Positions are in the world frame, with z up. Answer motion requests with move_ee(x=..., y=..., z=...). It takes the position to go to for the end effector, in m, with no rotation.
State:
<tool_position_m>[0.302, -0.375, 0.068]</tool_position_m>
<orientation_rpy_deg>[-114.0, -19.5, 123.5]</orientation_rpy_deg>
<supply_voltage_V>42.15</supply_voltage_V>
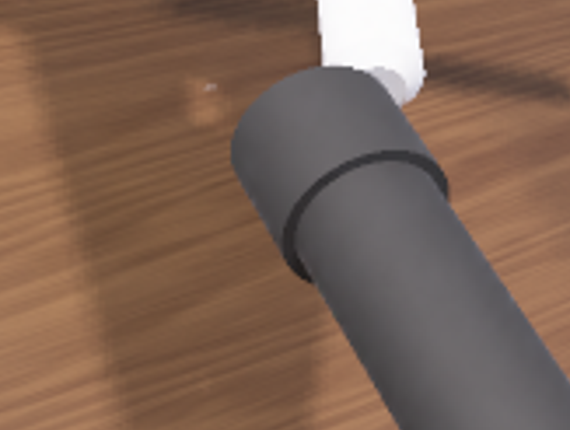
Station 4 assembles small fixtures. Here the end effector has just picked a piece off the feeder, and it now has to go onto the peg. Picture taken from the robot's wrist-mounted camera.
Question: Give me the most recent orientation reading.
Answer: [-114.0, -19.5, 123.5]
